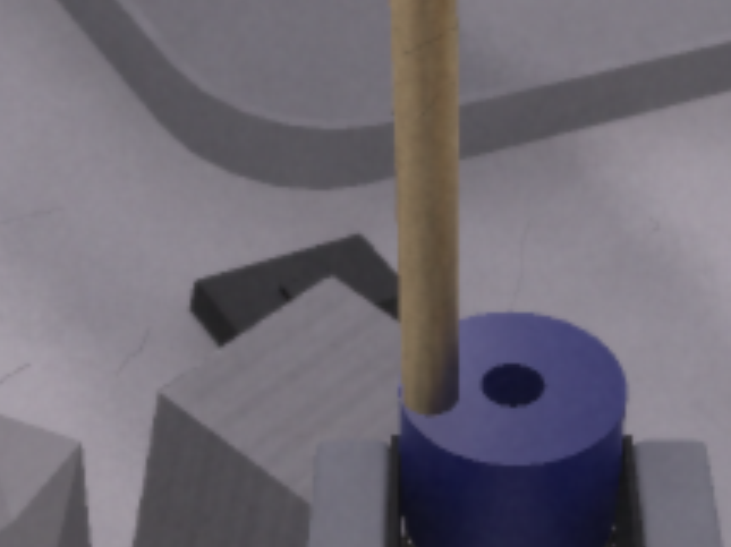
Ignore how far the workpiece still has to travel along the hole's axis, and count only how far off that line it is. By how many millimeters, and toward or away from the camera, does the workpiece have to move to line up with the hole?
2.0 mm away from the camera.
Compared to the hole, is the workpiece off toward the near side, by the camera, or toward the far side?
Toward the near side, 2.0 mm.
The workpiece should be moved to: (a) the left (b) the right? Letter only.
b
